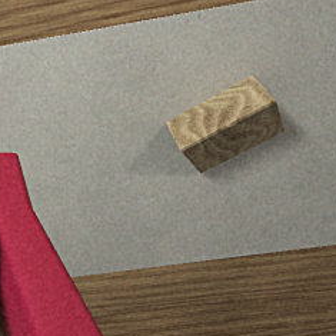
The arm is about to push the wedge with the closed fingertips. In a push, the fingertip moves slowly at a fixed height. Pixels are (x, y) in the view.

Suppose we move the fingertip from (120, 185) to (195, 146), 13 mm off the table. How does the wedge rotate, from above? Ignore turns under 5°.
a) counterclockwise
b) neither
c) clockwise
b
